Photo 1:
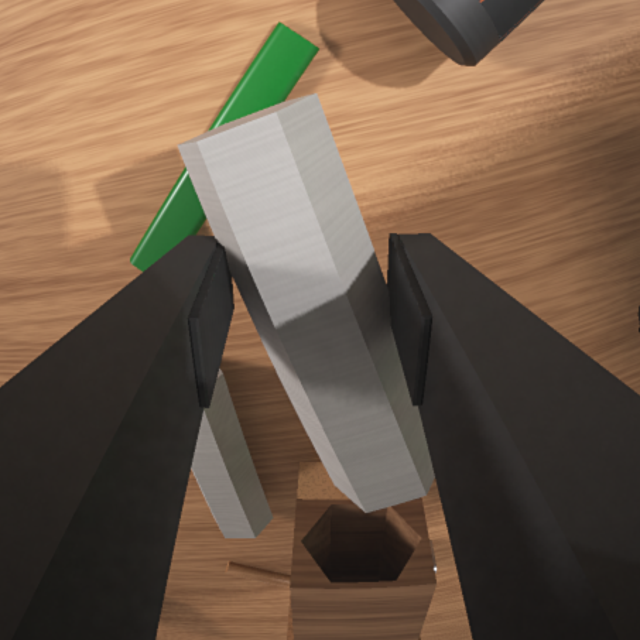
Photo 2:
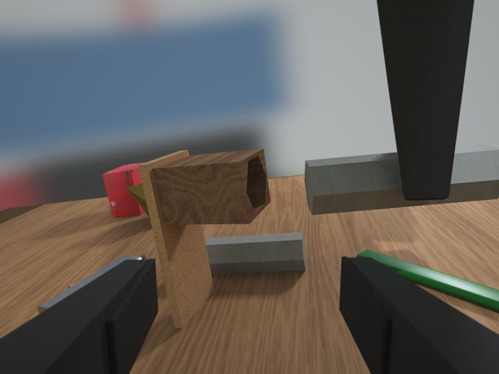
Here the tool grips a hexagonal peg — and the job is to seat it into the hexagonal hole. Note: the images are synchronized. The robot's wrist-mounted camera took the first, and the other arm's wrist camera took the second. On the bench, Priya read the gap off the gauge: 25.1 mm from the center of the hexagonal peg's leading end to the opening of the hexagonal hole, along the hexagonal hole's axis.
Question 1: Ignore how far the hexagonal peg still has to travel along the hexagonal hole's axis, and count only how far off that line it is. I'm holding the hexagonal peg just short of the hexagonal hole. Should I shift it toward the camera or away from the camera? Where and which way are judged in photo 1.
I should shift it toward the camera.

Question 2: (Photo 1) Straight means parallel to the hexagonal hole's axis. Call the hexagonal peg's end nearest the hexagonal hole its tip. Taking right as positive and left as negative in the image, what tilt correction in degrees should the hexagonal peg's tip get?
-20°

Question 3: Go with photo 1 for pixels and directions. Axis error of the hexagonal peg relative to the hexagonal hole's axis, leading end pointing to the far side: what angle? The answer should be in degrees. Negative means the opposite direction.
0

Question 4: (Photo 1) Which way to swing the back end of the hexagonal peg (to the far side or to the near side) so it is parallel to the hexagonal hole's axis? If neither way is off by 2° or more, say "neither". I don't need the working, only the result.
neither

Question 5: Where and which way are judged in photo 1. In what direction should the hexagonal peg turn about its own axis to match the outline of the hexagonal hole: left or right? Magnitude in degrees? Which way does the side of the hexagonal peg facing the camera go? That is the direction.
2° left
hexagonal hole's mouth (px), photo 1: (361, 541)
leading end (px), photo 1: (390, 469)
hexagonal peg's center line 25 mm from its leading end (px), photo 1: (352, 383)
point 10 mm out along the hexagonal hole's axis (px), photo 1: (363, 517)
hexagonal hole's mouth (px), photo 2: (257, 183)
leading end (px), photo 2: (308, 187)
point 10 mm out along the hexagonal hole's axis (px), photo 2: (277, 182)
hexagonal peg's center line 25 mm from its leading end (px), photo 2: (366, 182)
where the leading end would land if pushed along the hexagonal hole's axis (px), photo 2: (254, 189)
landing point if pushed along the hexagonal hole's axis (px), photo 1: (381, 535)

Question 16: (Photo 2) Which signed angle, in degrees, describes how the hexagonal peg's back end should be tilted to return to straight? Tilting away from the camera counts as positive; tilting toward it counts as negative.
-20°

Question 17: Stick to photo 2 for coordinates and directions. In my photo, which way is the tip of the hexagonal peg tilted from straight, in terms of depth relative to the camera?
Toward the camera
